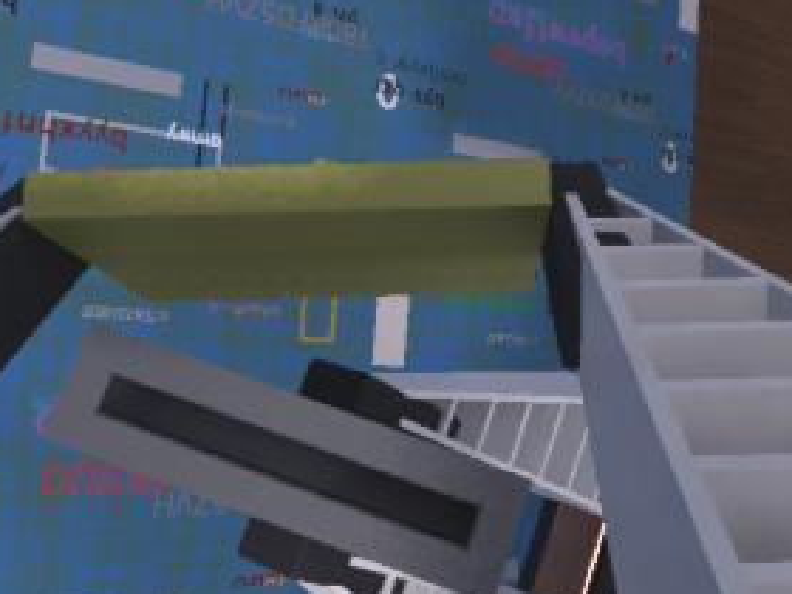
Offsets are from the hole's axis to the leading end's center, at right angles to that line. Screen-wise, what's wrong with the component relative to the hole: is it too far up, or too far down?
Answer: It's too far up on the screen.

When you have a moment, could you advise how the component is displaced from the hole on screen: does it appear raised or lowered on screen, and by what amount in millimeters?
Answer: Raised, 31 mm

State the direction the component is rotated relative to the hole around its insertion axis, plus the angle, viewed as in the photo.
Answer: counterclockwise, 21°

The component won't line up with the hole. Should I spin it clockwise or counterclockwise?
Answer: Spin it 21° clockwise.

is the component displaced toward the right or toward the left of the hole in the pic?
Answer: toward the right

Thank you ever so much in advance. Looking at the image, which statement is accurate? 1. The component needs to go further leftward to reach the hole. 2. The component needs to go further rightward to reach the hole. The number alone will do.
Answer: 1

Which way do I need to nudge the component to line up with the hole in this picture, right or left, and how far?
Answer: Left, 9 mm
